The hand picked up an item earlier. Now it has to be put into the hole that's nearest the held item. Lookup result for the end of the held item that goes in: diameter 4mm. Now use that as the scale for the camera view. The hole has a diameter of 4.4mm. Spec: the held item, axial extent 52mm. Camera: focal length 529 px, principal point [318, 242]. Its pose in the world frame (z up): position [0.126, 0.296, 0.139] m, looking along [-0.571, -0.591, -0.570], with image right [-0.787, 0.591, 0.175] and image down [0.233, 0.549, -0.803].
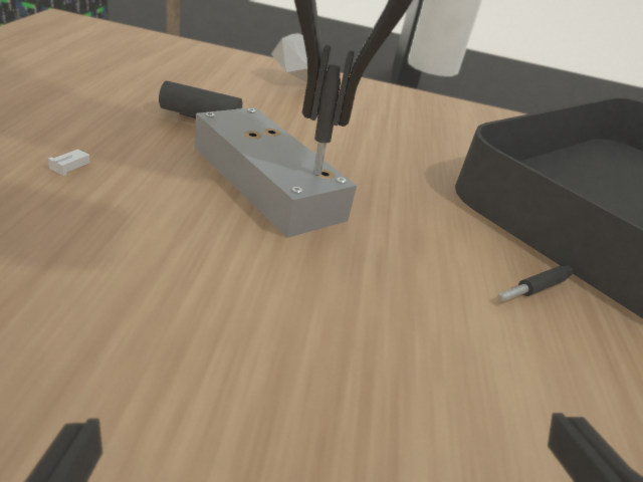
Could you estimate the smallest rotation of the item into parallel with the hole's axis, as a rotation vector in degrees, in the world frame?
[-1, -1, 0]
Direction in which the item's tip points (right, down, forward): [-0.14, 0.81, 0.57]
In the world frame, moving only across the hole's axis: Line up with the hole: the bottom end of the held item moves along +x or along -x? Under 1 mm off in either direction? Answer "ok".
-x
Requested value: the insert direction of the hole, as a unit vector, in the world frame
[0.00, 0.00, -1.00]
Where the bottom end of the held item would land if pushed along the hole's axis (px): [317, 174]
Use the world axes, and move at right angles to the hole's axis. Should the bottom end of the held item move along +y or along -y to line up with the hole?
+y
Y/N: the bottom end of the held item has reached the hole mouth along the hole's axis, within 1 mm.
Yes
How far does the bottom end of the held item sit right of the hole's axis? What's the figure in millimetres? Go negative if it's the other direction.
-3.7
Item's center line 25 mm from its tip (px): [324, 125]
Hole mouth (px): [325, 174]
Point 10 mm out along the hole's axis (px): [328, 155]
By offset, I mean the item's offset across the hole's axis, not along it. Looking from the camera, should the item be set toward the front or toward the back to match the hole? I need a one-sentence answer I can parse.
It should be set toward the back.
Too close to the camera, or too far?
Too close.
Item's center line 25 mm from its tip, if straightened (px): [326, 125]
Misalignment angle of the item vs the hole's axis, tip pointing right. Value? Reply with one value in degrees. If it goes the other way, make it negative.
+2.0
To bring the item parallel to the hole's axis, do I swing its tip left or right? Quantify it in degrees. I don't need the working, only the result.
2.0° left
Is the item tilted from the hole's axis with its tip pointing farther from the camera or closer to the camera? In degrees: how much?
0.0°
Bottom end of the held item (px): [317, 174]
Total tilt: 2.0°
